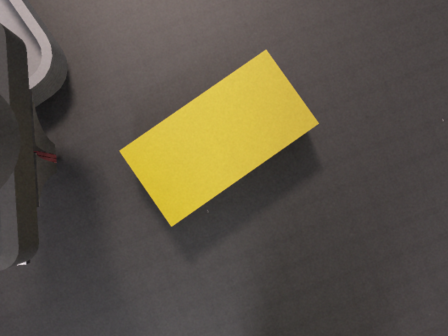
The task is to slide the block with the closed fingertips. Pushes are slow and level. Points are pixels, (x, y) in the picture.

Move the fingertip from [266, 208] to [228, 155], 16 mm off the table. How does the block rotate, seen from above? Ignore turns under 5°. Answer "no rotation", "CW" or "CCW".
no rotation
